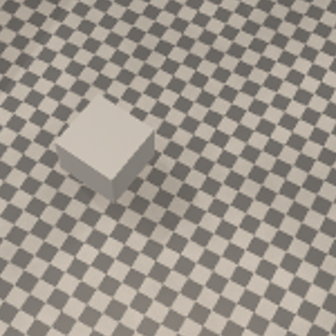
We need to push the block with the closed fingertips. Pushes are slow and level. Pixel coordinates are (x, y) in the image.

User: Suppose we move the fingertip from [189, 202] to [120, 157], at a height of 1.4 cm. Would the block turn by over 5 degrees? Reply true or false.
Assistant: false
